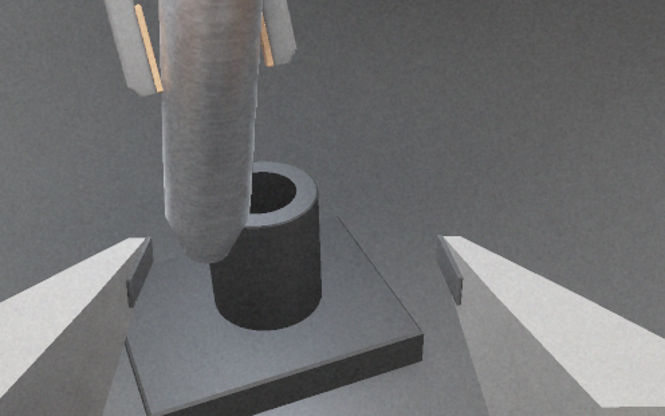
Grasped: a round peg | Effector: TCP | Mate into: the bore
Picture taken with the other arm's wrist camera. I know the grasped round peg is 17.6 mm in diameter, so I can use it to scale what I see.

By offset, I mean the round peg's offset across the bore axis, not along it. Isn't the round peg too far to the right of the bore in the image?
No
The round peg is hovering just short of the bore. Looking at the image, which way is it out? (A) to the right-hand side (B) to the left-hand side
B
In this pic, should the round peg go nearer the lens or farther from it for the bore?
Farther
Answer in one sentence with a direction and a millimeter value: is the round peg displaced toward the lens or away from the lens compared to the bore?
It is displaced 26.3 mm toward the lens.
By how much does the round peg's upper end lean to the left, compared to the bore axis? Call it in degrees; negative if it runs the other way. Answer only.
-7
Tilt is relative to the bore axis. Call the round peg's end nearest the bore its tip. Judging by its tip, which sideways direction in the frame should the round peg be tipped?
Right
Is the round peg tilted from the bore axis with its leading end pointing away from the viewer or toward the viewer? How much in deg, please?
away, 5 degrees
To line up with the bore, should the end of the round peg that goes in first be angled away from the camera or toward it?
toward
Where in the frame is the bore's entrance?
(259, 192)
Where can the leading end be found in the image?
(206, 248)
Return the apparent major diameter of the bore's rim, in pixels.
75 px
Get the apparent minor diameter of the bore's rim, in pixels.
41 px
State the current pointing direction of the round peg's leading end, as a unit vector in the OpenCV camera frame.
[-0.10, 0.73, 0.67]
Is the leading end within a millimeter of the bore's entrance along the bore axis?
no
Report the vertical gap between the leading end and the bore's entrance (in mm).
4.5 mm
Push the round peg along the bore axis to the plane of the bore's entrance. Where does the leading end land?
(209, 264)
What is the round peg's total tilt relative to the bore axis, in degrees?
9 degrees
